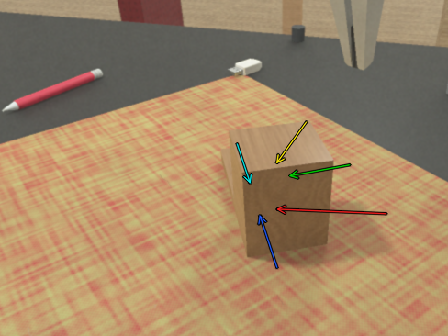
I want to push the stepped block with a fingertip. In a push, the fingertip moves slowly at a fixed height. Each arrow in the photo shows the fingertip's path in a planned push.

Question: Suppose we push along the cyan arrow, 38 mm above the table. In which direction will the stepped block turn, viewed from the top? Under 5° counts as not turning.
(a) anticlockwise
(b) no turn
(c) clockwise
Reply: a
